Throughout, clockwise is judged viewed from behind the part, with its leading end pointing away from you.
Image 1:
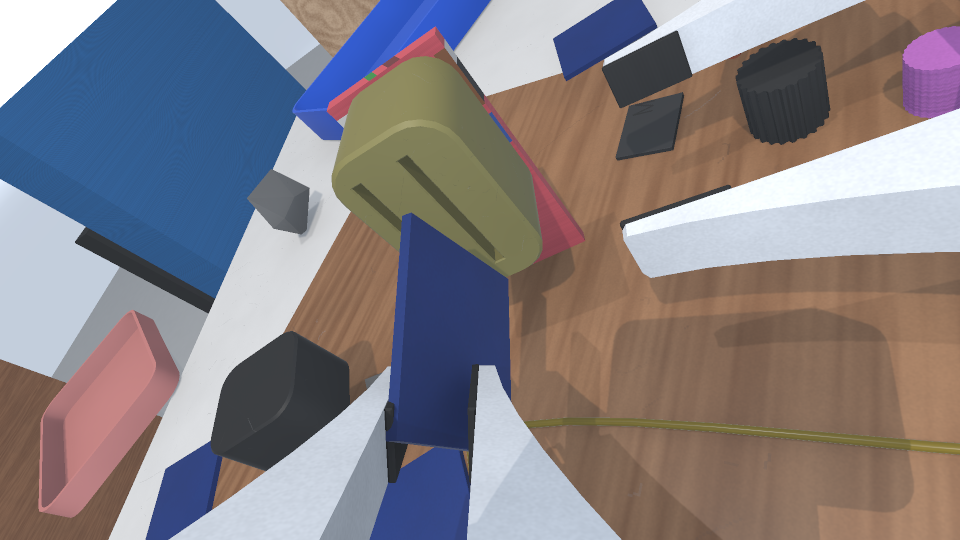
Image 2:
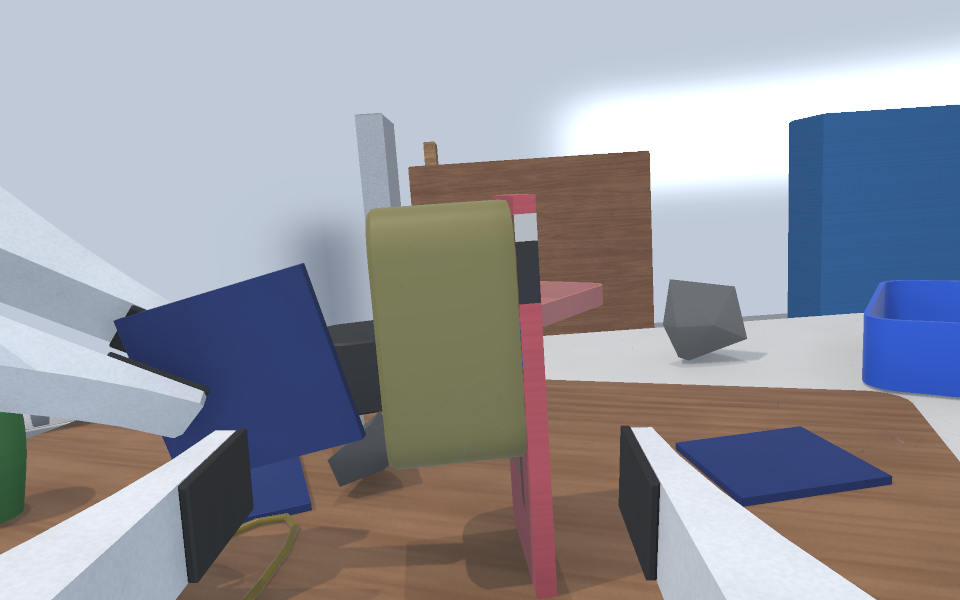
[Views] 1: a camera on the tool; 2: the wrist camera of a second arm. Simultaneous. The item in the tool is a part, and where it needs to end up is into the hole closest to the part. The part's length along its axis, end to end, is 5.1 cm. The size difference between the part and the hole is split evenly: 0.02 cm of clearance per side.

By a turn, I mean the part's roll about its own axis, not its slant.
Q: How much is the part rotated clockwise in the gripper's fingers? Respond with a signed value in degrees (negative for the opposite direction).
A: -31
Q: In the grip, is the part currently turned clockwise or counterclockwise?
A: Counterclockwise
